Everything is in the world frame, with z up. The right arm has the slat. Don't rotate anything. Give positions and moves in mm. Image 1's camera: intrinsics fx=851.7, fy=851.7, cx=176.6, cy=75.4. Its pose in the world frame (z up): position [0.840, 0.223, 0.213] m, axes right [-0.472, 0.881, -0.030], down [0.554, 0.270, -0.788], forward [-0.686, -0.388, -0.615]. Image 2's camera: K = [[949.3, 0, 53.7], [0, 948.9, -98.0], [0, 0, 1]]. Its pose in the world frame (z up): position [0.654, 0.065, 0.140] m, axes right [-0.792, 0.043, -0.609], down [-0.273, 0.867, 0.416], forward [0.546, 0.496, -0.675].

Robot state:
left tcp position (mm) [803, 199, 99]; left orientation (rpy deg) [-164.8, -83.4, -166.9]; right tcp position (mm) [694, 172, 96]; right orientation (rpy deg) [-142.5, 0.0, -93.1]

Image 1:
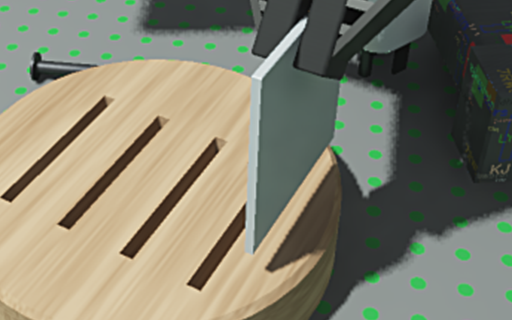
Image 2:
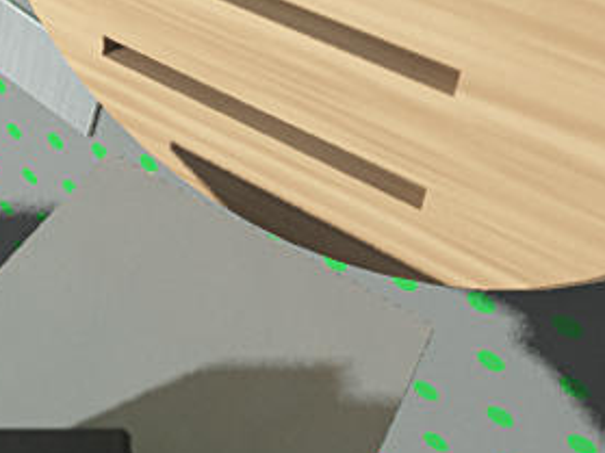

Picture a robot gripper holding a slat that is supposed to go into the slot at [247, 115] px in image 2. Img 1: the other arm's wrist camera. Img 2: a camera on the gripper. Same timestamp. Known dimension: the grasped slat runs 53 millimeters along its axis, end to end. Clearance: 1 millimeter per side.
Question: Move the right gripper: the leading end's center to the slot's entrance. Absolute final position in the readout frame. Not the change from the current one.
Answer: [701, 161, 86]
